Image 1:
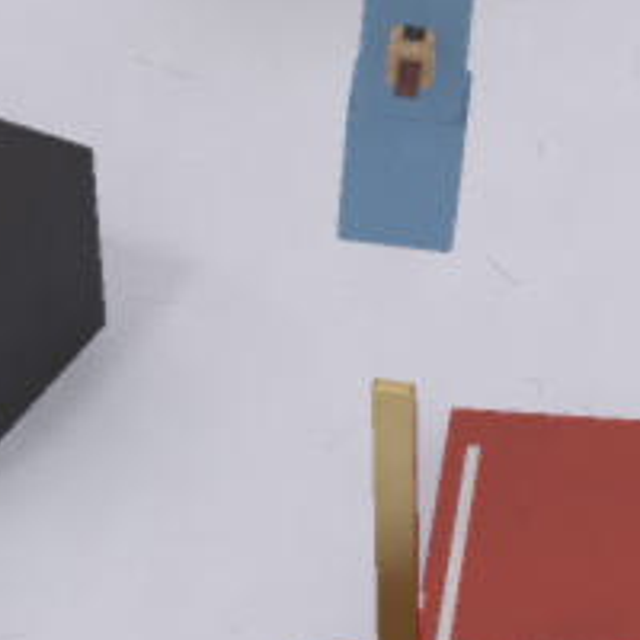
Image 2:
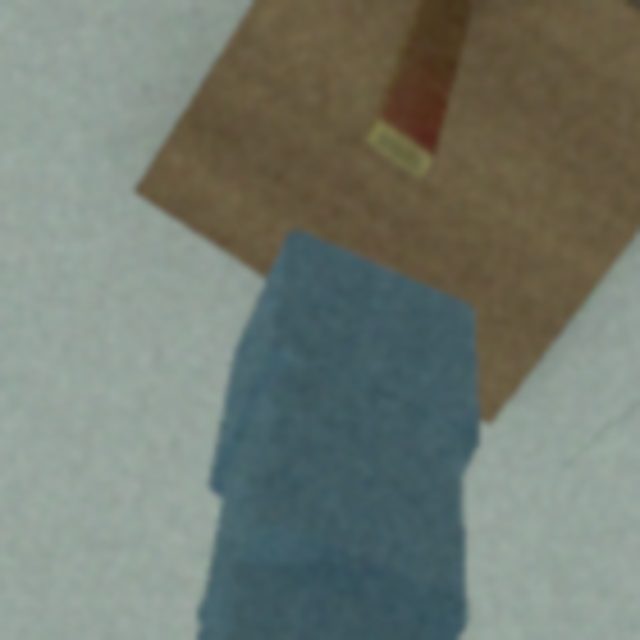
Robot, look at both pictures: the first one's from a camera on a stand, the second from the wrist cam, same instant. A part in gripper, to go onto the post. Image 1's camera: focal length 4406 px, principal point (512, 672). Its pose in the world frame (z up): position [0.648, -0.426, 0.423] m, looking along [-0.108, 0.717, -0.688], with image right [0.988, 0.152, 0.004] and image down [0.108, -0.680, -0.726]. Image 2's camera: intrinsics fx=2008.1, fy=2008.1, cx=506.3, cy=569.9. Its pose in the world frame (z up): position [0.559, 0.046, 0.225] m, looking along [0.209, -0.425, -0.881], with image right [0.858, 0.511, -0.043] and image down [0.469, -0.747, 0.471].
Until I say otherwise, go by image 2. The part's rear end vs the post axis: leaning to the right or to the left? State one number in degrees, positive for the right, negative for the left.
5
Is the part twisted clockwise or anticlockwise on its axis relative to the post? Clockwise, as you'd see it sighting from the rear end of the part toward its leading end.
anticlockwise
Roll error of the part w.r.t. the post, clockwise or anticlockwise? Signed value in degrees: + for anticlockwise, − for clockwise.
9
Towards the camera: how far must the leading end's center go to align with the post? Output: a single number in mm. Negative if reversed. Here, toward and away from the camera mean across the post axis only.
4.3
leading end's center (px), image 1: (397, 220)
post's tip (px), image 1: (393, 383)
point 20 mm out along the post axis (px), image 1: (391, 259)
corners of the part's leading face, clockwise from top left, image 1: (344, 185), (459, 199), (451, 255), (335, 241)
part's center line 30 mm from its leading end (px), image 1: (417, 19)
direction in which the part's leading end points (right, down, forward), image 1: [-0.09, 0.71, 0.70]
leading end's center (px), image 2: (353, 331)
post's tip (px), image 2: (399, 151)
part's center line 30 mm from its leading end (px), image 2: (337, 548)
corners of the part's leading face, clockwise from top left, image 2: (291, 224), (478, 306), (412, 433), (230, 356)
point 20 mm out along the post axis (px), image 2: (374, 229)
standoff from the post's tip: 29.3 mm
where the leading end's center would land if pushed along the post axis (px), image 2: (392, 202)
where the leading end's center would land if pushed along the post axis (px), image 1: (401, 405)
